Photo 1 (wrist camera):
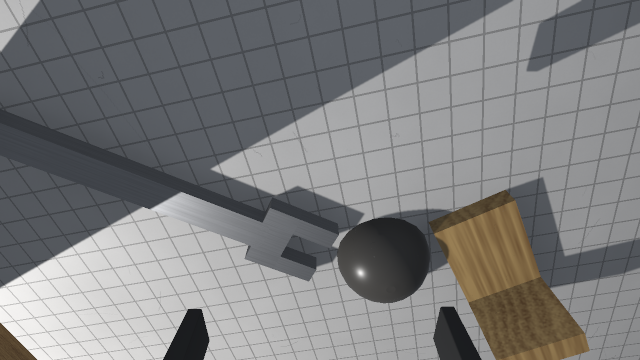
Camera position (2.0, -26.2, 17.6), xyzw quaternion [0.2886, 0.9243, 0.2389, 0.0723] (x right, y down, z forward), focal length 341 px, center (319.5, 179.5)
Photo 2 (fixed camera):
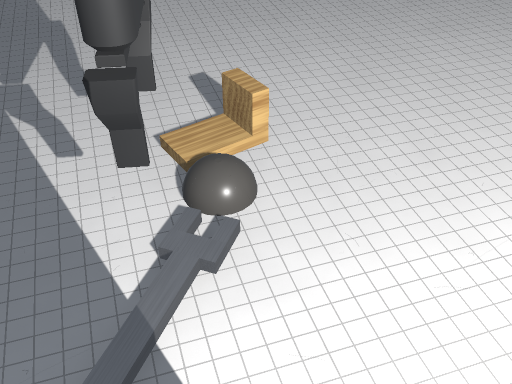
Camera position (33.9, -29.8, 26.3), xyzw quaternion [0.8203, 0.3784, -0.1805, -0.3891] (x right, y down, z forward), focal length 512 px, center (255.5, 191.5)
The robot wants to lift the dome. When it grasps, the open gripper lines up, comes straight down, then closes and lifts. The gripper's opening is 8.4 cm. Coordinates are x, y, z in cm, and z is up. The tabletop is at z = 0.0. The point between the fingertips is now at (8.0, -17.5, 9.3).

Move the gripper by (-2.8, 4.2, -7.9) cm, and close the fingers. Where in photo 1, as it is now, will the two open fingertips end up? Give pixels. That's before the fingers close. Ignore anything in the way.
(329, 232) and (470, 231)

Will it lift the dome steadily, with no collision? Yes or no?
No

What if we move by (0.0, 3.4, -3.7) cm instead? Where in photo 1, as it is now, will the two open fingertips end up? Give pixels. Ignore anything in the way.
(274, 299) and (443, 297)

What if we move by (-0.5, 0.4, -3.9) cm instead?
(242, 254) and (423, 252)

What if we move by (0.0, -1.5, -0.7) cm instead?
(181, 286) and (412, 284)

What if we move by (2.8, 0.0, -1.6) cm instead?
(169, 319) and (365, 318)

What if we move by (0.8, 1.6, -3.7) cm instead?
(238, 284) and (412, 283)
